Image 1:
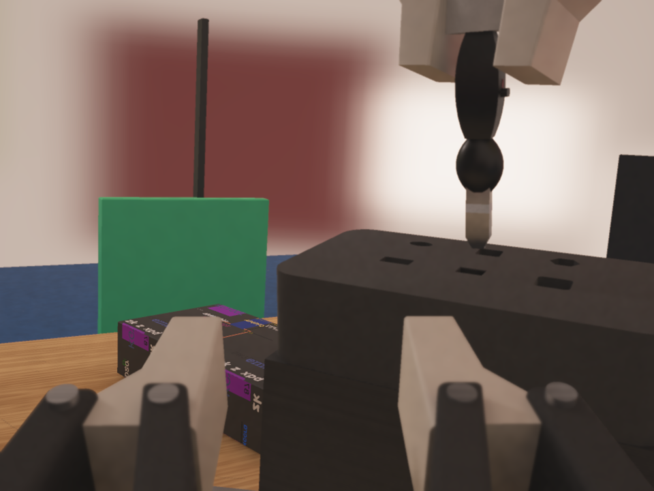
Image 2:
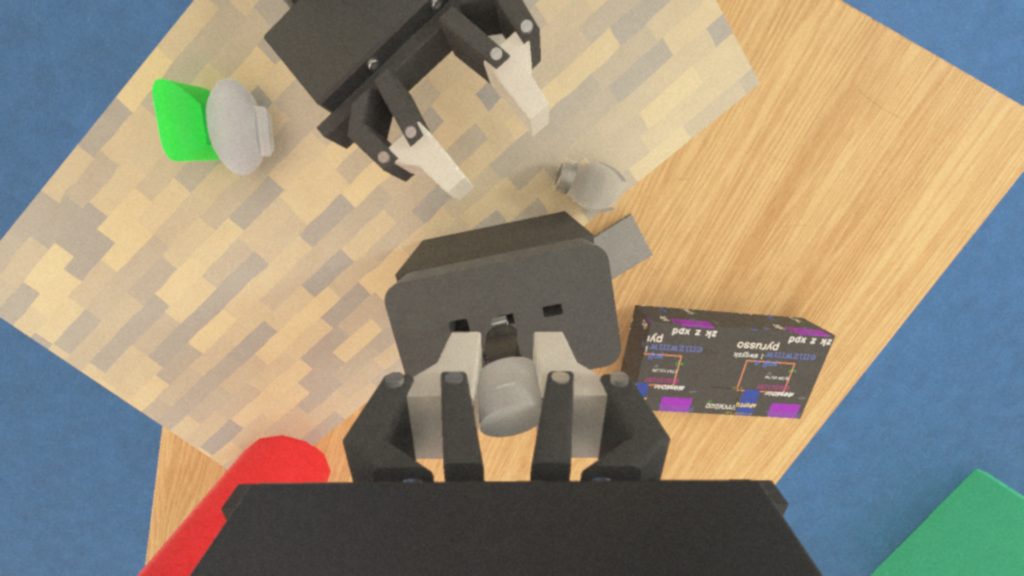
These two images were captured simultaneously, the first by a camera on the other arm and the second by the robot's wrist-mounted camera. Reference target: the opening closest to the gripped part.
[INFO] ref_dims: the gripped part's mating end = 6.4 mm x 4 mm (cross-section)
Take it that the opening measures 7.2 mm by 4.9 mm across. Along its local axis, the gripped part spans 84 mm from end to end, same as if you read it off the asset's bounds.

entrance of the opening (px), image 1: (470, 271)
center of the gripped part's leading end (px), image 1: (478, 247)
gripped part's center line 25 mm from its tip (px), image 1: (479, 156)
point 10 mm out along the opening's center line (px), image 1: (473, 237)
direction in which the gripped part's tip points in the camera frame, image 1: [0.05, 0.97, 0.25]
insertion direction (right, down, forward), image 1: [-0.01, 0.97, 0.25]
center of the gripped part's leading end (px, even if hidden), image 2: (499, 319)
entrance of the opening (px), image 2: (506, 319)
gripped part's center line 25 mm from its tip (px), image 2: (501, 337)
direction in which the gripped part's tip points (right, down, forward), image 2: [-0.07, -0.20, 0.98]
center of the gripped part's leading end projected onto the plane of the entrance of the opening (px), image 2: (499, 313)
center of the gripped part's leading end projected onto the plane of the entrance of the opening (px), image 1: (476, 275)

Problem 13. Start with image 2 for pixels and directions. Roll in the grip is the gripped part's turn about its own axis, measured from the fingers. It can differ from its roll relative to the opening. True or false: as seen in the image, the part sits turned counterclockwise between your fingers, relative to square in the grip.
True

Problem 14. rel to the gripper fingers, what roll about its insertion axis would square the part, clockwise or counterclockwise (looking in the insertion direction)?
clockwise

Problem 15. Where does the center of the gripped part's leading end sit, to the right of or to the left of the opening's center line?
left

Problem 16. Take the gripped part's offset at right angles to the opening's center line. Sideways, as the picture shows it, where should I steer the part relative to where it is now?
Further right

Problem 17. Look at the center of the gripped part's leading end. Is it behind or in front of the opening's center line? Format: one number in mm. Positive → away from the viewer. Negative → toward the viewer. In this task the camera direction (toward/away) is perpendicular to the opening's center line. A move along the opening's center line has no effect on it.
-2.9

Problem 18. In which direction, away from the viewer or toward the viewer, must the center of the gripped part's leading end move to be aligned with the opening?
away

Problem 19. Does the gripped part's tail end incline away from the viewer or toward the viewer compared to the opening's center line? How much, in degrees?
toward, 2°

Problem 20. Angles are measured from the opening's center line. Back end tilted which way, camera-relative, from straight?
Toward the camera.

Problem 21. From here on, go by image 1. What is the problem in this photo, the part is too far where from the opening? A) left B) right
B

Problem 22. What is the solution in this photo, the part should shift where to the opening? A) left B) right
A
